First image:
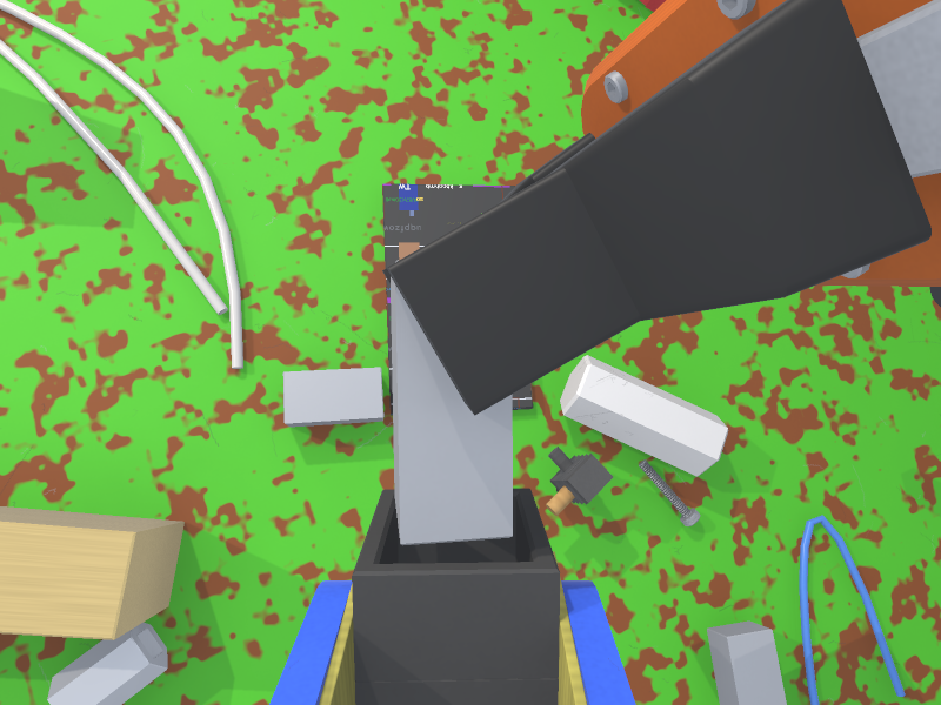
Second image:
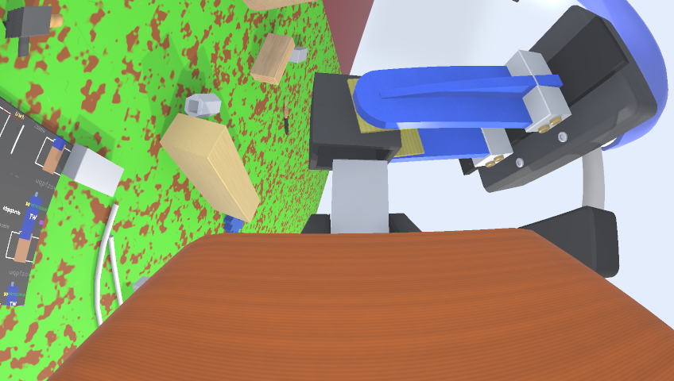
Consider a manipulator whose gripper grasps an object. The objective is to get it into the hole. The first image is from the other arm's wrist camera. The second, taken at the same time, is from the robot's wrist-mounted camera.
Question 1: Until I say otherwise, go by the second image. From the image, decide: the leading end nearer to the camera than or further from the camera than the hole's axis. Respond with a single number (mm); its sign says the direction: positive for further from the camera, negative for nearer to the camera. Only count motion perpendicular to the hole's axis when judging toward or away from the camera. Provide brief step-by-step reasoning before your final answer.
The second image: leading end at [358, 166], hole at [351, 159]
The first image: leading end at [448, 516], hole at [456, 522]
Let g be the gap along the axis, d the offset away from the second image's camera, and s the offset to the right in the second image
s ≈ 2.7 mm
In the second image it looks 2.7 mm out along the axis: 0.93 g + 0.38 d = 2.7
In the first image it looks -1.2 mm across the axis (right is positive): -0.98 d + 0.2 s = -1.2
Solving: g = 2.2 mm, d = 1.8 mm
Final answer: 1.8
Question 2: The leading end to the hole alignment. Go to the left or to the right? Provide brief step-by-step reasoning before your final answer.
Leading end at [358, 166], hole at [351, 159]
Gap along the axis ≈ 2.2 mm
Pushed straight in, it lands at [358, 161]
Its miss has a component of 7.3 px to the right
Scale that way ≈ 2.71 px/mm
Offset = 7.3 / 2.71 = 2.7 mm
Final answer: Left
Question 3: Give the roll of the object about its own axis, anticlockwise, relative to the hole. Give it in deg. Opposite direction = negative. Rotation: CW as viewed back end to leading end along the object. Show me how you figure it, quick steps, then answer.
Across its leading end, its midline runs from [333, 166] to [384, 167]
Matched to the hole, that would run from [333, 164] to [383, 168]
So it's rolled about 8° anticlockwise
Final answer: 8
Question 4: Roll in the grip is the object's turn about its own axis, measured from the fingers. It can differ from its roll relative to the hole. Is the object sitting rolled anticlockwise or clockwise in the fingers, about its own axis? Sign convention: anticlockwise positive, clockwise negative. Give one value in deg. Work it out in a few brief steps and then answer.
Across its leading end, its midline runs from [333, 166] to [384, 167]
Square in the fingers, that would run from [333, 166] to [384, 167]
So it's rolled about 0°
Final answer: 0
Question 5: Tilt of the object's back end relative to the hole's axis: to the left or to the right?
Left
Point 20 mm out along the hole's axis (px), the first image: [455, 389]
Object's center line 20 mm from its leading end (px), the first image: [446, 377]
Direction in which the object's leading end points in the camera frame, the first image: [0.01, 1.00, 0.09]
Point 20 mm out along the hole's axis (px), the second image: [352, 213]
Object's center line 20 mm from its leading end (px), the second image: [358, 219]
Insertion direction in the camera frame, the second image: [-0.01, -0.96, 0.28]
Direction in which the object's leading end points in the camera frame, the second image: [0.02, -0.96, 0.28]
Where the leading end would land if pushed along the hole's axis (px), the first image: [448, 531]
